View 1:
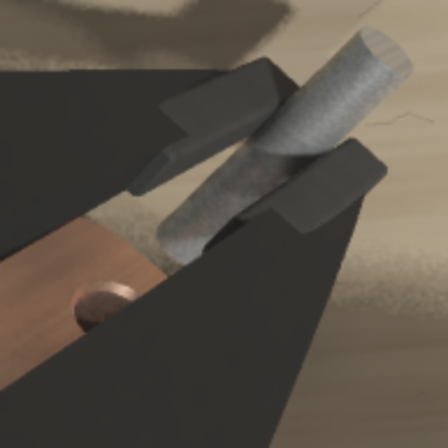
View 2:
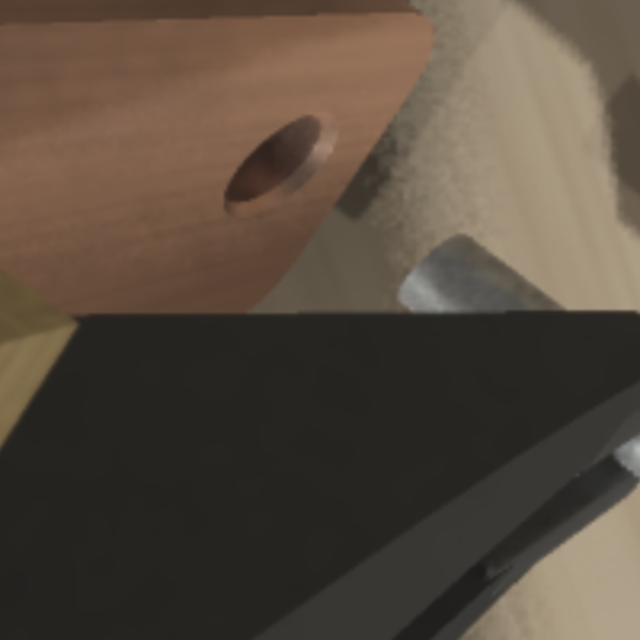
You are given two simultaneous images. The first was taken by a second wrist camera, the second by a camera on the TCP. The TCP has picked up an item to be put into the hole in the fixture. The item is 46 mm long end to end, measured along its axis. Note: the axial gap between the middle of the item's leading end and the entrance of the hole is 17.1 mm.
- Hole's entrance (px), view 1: (118, 316)
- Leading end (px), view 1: (186, 244)
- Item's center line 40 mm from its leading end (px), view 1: (361, 76)
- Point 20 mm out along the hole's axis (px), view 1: (197, 236)
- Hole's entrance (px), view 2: (282, 165)
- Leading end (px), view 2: (433, 267)
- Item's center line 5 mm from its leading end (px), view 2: (474, 297)
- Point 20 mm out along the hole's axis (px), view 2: (450, 289)
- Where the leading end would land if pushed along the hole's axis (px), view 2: (290, 160)
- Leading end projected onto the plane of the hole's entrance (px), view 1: (119, 311)
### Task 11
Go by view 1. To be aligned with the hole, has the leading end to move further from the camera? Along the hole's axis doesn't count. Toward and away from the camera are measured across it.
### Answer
No
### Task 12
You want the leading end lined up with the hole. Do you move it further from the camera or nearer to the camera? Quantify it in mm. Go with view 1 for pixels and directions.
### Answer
Nearer, 0.9 mm
